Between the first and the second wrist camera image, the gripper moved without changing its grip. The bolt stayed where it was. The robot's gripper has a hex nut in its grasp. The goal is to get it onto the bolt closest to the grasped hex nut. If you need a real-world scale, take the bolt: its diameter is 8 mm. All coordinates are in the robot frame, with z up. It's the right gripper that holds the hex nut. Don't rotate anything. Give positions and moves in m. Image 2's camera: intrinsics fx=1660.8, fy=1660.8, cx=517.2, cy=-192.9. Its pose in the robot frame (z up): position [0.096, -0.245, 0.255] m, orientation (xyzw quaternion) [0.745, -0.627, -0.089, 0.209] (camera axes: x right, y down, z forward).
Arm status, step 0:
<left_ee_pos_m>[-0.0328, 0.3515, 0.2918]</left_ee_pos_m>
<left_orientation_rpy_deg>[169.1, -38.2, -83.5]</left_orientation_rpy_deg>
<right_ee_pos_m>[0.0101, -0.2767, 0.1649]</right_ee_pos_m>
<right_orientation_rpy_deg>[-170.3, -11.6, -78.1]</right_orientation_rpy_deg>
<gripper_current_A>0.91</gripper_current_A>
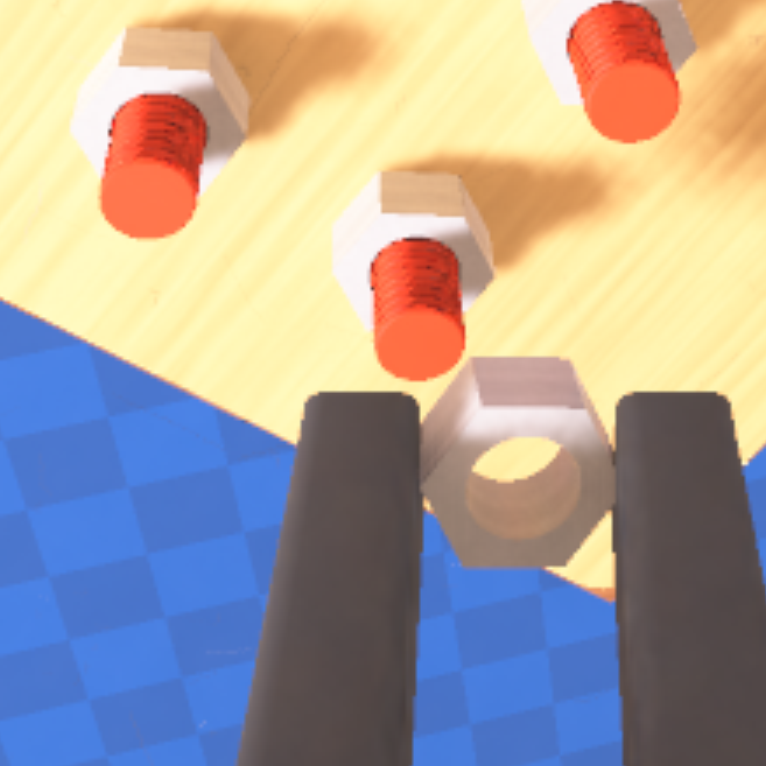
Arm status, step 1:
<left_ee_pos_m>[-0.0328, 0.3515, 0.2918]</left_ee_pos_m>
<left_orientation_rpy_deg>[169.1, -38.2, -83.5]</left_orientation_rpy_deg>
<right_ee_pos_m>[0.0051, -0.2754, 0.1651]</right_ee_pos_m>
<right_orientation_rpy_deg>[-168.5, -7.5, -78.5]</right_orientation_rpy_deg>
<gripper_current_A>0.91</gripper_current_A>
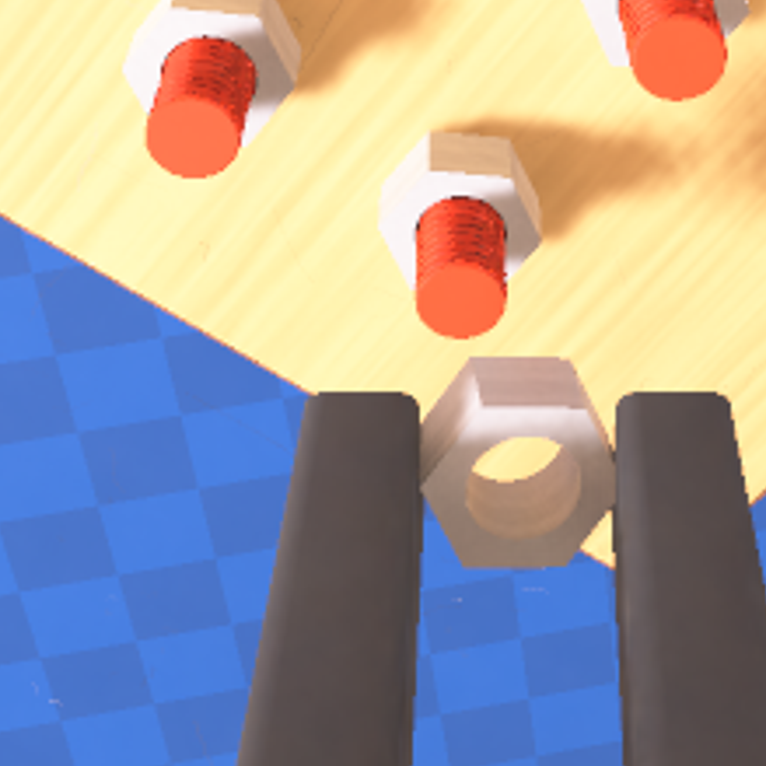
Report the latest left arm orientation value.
[169.1, -38.2, -83.5]
